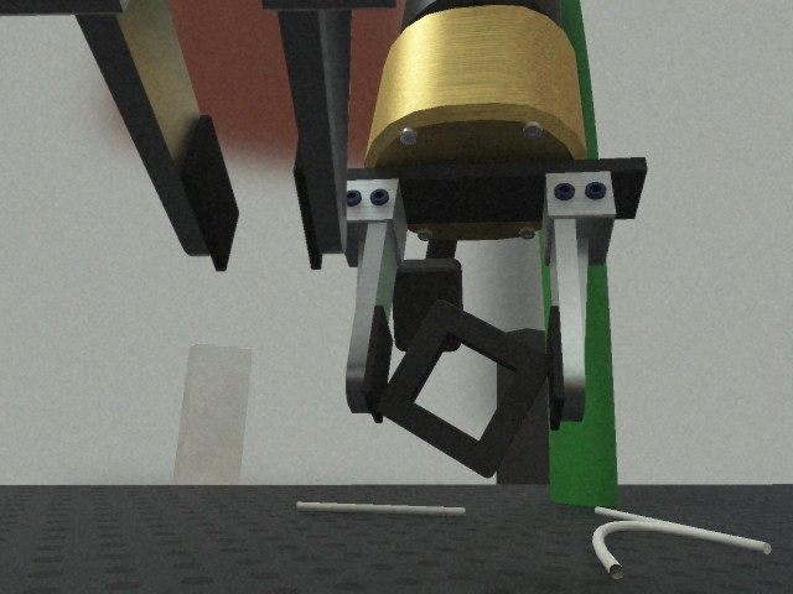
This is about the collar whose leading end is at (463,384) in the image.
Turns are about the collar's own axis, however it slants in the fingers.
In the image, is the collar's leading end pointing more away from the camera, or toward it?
toward

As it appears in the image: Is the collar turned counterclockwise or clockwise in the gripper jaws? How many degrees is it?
clockwise, 28°
